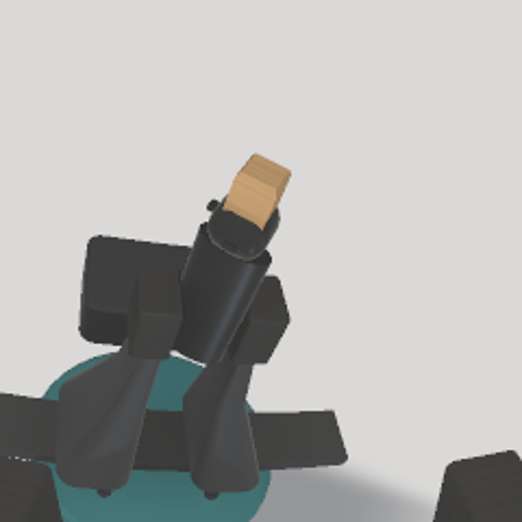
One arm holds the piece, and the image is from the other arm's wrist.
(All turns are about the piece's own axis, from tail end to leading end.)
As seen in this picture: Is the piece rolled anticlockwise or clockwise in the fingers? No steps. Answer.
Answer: clockwise
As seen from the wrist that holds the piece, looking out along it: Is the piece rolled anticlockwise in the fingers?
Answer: yes
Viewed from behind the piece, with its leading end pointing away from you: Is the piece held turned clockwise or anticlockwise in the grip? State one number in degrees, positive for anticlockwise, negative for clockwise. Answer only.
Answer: +31.9
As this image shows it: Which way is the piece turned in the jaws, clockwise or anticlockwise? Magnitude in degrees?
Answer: clockwise, 31.9 degrees
